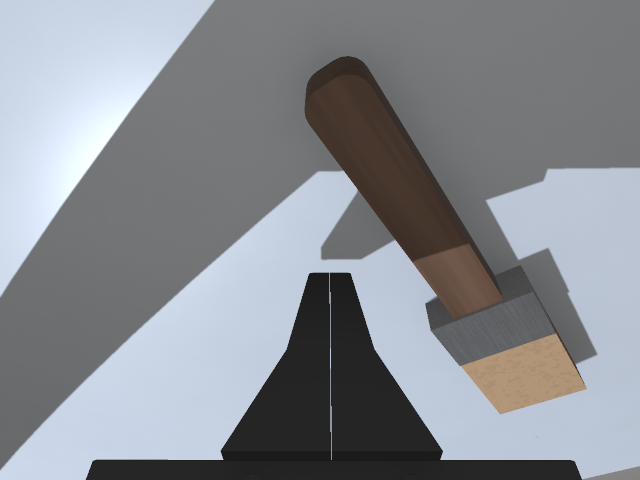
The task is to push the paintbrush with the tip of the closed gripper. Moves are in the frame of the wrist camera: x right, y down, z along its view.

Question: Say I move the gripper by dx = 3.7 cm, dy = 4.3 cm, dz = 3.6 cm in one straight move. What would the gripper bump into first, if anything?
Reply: Nothing
